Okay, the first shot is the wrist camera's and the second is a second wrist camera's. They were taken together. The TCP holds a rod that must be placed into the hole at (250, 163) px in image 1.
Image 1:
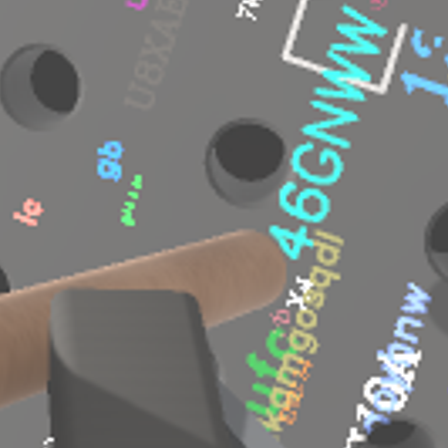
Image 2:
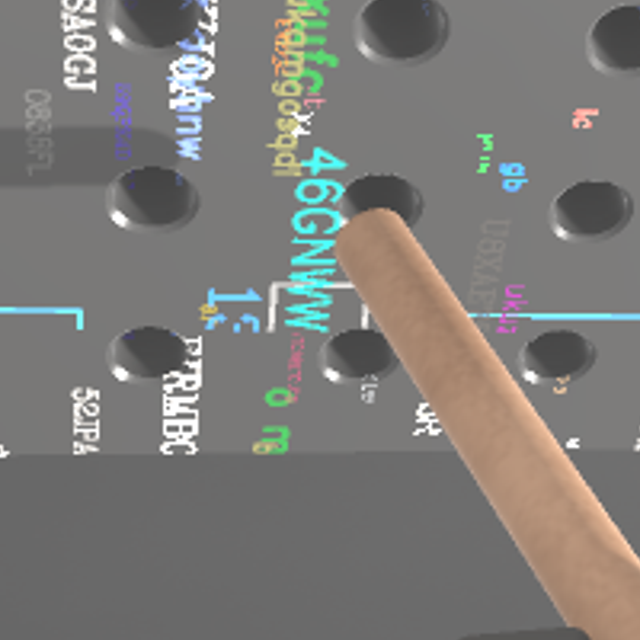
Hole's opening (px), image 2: (378, 206)
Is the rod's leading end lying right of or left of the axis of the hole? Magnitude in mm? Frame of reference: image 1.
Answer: 0 mm
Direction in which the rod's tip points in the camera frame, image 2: [-0.48, -0.54, 0.69]
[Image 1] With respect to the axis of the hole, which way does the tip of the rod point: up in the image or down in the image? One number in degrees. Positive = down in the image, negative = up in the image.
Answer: 1
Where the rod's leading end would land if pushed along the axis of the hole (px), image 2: (361, 144)
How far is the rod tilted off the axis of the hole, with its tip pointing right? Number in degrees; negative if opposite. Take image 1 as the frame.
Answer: 19
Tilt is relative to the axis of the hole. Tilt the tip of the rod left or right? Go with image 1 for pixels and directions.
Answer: Left
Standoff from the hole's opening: 11 mm
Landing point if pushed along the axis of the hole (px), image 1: (249, 249)
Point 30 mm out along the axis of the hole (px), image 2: (405, 487)
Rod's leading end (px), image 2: (369, 239)
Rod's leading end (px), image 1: (249, 269)
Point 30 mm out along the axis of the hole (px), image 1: (252, 200)
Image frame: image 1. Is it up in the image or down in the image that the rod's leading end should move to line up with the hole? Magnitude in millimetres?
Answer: 7 mm up
